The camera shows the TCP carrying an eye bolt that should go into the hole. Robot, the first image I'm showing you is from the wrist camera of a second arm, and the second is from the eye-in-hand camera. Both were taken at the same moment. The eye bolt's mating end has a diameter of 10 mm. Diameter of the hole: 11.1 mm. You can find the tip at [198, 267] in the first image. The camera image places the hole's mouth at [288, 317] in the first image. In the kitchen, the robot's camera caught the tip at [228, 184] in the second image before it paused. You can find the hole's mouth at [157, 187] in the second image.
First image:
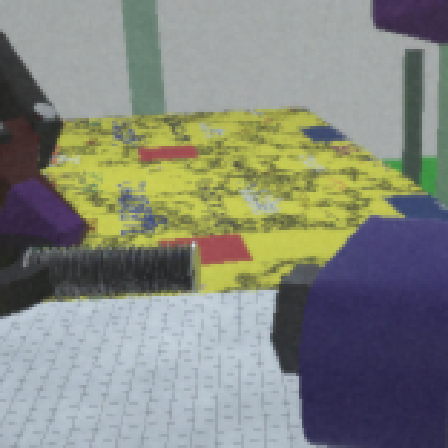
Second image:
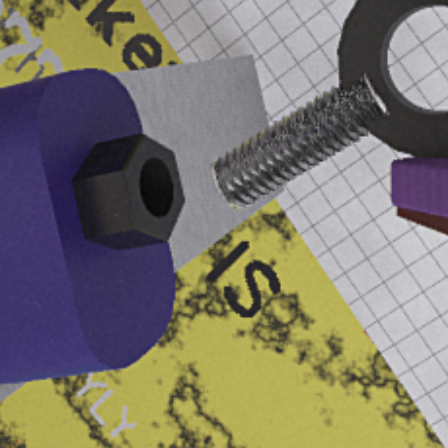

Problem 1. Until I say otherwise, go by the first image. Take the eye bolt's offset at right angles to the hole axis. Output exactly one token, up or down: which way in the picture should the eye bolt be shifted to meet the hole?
down

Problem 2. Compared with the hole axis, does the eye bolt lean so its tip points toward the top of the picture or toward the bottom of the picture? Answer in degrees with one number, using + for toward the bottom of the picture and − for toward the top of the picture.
-8

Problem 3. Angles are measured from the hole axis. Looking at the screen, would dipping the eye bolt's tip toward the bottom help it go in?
Yes

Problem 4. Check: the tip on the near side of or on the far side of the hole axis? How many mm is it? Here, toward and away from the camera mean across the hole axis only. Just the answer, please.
2.4 mm to the near side

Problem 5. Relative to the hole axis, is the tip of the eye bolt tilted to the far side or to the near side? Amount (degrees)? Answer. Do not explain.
17° to the far side
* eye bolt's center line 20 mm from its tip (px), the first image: [89, 272]
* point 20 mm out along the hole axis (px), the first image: [188, 307]
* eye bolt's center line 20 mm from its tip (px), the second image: [327, 124]
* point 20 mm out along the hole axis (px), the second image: [256, 167]
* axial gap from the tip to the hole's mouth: 17.9 mm
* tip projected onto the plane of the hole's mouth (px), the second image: [134, 202]
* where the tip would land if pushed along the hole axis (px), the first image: [288, 276]
